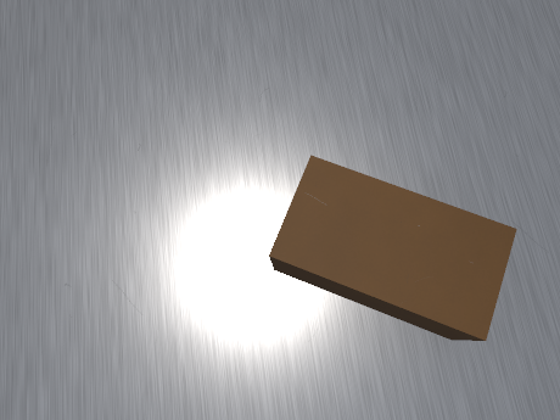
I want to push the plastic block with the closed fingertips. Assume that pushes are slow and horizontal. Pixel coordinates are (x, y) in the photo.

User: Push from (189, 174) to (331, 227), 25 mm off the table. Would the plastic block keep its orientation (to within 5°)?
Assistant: Yes.
